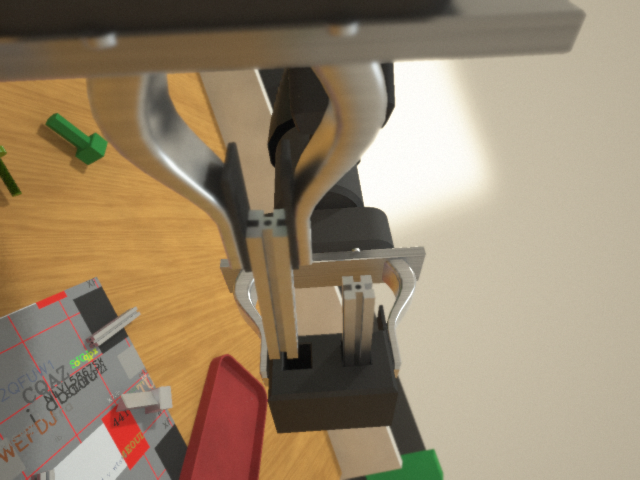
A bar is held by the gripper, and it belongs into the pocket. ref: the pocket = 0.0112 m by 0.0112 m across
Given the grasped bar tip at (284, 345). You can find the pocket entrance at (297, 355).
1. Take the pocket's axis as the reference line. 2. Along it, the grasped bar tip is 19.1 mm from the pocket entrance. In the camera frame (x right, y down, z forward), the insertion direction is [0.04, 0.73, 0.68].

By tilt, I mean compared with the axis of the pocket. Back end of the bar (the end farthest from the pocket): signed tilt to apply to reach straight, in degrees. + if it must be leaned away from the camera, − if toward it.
3°

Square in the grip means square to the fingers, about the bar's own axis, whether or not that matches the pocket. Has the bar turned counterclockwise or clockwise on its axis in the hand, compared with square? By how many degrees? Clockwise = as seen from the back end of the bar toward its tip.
0°

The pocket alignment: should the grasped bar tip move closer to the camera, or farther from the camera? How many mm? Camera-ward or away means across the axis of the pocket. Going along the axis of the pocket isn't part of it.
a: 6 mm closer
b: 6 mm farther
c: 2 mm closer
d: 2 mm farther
b

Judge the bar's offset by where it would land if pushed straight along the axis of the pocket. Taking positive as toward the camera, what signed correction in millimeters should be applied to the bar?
-6 mm

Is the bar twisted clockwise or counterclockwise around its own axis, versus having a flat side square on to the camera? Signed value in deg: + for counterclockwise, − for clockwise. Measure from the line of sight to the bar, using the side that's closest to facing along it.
-8

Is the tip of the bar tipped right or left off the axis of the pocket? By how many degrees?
left, 2°

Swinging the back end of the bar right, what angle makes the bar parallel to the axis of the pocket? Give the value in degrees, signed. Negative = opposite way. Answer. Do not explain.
-2

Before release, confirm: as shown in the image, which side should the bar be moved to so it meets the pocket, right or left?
Right

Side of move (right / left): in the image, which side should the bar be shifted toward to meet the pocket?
Right

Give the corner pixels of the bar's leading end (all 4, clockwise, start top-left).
(270, 334), (297, 332), (298, 358), (269, 359)

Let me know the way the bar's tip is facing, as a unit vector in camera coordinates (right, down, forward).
[0.00, 0.70, 0.72]

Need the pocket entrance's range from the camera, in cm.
16.5 cm

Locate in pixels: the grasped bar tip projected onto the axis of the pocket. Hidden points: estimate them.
(292, 329)

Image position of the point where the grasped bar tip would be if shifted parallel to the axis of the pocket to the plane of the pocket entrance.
(289, 372)
